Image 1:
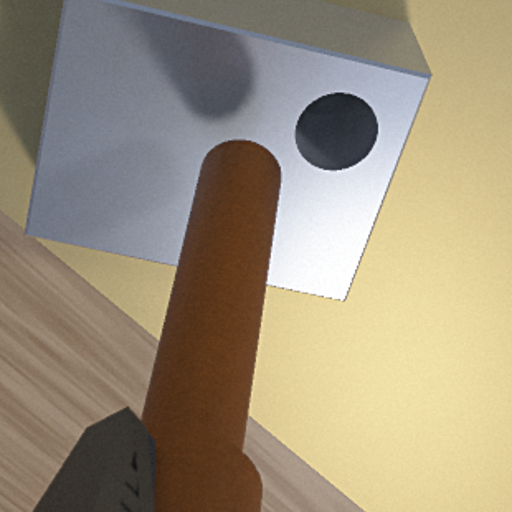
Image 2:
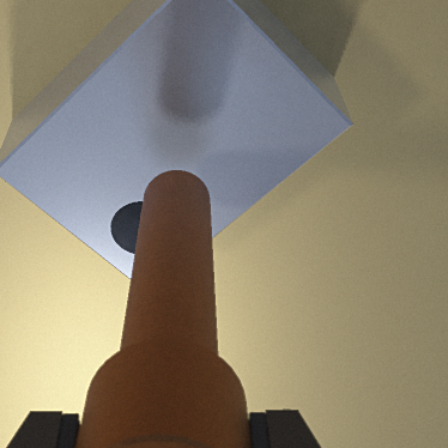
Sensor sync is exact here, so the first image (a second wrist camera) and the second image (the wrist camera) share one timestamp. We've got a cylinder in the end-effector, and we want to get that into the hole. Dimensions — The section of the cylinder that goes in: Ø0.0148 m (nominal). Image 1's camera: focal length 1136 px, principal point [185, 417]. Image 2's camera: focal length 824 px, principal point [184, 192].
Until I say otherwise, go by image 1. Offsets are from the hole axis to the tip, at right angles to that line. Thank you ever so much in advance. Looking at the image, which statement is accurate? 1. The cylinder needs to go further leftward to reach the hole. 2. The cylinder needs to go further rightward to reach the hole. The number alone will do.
2
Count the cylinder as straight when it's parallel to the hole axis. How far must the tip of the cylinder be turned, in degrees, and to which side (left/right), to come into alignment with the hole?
9 degrees, left
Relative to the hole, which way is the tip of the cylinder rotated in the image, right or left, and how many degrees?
Right, 9 degrees
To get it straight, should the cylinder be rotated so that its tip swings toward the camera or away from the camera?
Away from the camera
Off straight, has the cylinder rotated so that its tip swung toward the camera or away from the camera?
Toward the camera
